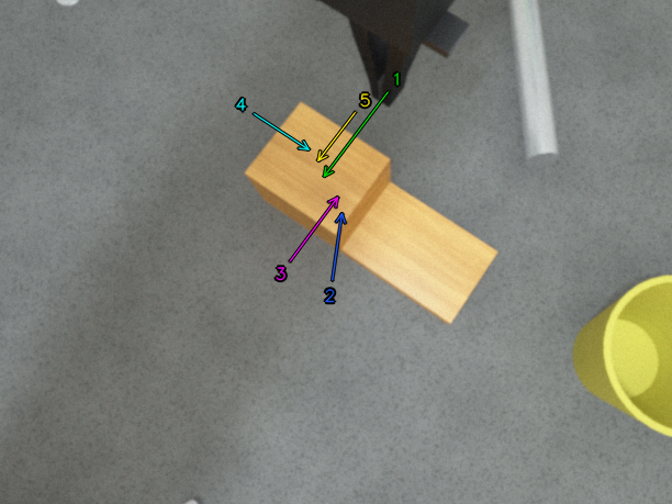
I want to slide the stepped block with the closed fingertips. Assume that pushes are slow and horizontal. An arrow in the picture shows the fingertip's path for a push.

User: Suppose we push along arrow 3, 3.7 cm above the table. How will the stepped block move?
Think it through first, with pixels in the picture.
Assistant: The push goes from [290, 261] to [337, 197].
In the picture, it goes mostly up.
The center of mass is at [345, 197]. Projected to the push's height, it's at [342, 188].
The push's line passes through the center of mass.
Pushing up, through the center of mass, slides it with almost no turn.
Answer: It slides along with almost no turn.
